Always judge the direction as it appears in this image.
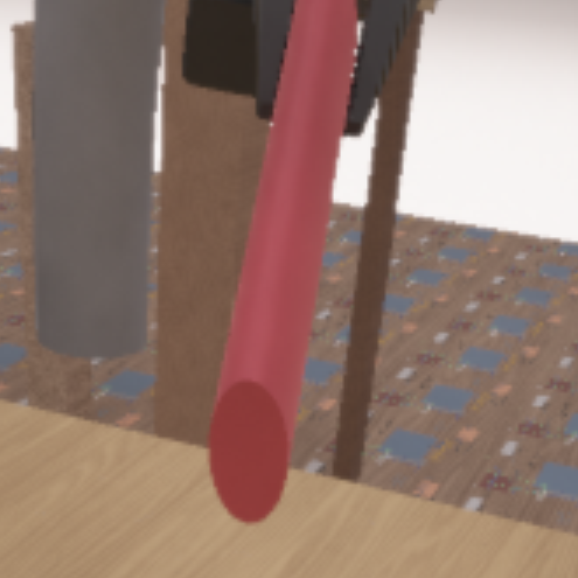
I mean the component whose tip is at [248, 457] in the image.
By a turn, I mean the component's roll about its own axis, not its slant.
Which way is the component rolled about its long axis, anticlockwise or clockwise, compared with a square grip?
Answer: Anticlockwise

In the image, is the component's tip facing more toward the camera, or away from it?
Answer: Toward
